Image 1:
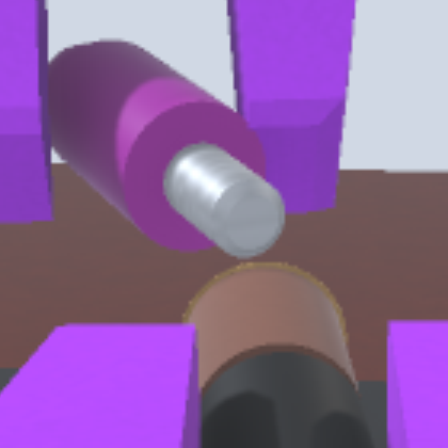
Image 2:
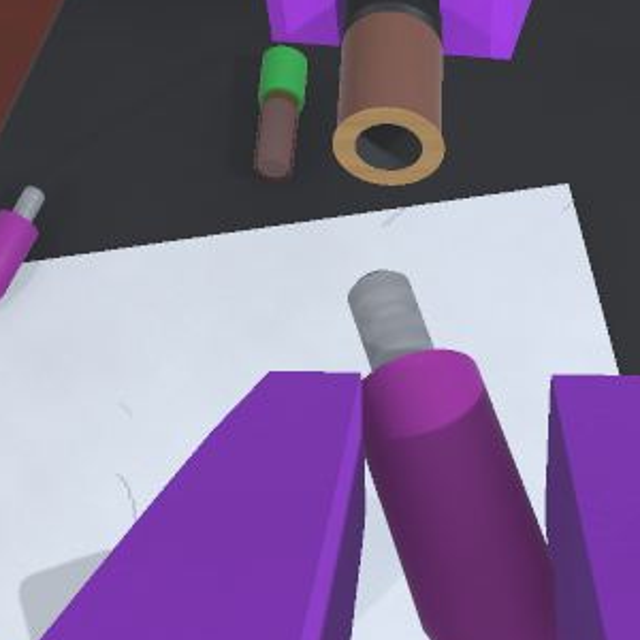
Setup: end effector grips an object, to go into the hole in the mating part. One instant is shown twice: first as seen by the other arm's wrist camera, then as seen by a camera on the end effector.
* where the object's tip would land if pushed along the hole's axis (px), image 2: (382, 133)
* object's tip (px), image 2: (376, 284)
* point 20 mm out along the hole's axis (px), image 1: (243, 232)
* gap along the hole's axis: 17 mm
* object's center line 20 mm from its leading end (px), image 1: (153, 144)
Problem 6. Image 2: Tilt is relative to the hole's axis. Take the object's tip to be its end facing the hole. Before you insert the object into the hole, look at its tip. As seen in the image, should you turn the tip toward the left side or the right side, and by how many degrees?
The right side, 18.3 degrees
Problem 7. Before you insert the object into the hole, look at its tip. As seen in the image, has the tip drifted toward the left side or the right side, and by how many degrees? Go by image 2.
The left side, 18.3 degrees
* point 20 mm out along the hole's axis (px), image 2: (381, 328)
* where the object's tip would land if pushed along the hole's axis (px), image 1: (271, 312)
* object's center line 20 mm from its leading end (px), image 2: (448, 483)
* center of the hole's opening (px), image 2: (388, 147)
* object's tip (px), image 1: (252, 222)
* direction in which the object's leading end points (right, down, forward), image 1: [0.43, 0.44, -0.79]
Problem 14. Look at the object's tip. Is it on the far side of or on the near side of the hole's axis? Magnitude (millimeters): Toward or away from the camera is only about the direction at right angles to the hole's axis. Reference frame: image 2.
2 mm to the near side
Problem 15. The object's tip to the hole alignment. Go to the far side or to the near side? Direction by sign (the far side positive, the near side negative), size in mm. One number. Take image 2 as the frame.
2
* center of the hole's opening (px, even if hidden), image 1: (263, 341)
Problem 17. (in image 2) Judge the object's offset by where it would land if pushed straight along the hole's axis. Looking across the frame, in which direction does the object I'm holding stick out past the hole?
To the left.
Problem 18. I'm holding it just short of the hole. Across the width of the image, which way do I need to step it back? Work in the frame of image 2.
To the right.
